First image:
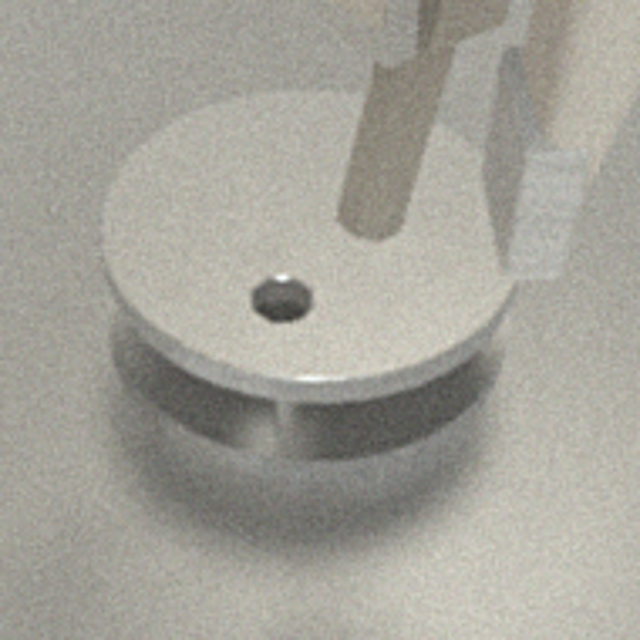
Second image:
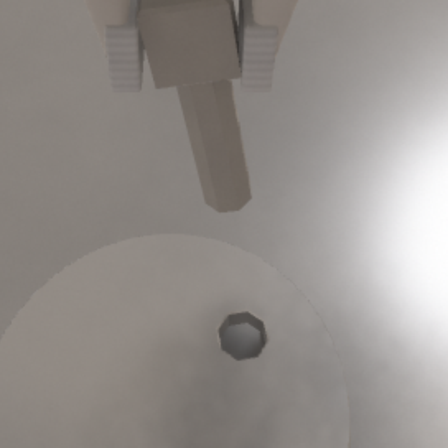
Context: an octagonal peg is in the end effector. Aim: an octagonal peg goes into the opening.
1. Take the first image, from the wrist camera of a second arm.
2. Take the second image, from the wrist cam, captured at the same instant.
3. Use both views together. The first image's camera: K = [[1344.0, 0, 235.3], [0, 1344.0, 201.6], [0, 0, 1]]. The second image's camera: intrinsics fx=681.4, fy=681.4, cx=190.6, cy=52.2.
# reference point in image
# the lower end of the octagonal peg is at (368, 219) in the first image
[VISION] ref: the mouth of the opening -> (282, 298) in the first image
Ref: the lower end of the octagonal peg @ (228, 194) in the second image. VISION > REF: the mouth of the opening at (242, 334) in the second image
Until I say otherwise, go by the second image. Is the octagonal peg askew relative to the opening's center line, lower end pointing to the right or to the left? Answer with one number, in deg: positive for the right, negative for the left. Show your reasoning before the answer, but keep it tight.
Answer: Lower end at (228, 194)
50 mm back along its center line: (197, 50)
If it were straight, that would be at (225, 58)
The difference has a component of 28.7 px to the left
At about 4.44 px/mm, that's 28.7 / 4.44 = 6.5 mm
Its top leans asin(6.5 / 50) = 7° that way, so its lower end points to the right
Final answer: 7

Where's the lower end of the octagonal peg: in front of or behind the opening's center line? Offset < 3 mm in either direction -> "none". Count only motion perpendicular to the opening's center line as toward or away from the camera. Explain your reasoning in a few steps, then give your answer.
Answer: The second image: lower end at (228, 194), opening at (242, 334)
The first image: lower end at (368, 219), opening at (282, 298)
Let g be the gap along the axis, d the offset away from the second image's camera, and s the offset to the right in the second image
s ≈ -3.7 mm
In the second image it looks 35.1 mm out along the axis: 0.43 g + 0.9 d + 0.02 s = 35.1
In the first image it looks 16.1 mm out along the axis: 0.69 g - 0.55 d - 0.46 s = 16.1
Solving: g = 37.7 mm, d = 21.1 mm
Final answer: behind

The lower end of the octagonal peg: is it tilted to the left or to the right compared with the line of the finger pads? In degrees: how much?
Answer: right, 10°

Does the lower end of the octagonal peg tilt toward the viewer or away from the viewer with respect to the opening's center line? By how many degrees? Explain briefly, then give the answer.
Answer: Lower end at (228, 194)
50 mm back along its center line: (197, 50)
If it were straight, that would be at (225, 58)
The difference has a component of 9.6 px away from the viewer
At about 2.98 px/mm, that's 9.6 / 2.98 = 3.2 mm
Its top leans asin(3.2 / 50) = 4° that way, so its lower end points toward the viewer
Final answer: toward, 4°
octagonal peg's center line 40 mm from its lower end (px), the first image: (415, 51)
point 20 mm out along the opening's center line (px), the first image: (284, 233)
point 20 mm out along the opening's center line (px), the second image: (242, 299)
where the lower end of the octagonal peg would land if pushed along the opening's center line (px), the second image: (229, 267)
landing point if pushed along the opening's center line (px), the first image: (356, 348)

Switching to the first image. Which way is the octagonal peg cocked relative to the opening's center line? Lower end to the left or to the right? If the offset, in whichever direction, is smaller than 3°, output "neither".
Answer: left

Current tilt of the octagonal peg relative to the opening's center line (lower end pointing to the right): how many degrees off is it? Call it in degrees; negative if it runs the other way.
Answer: -8
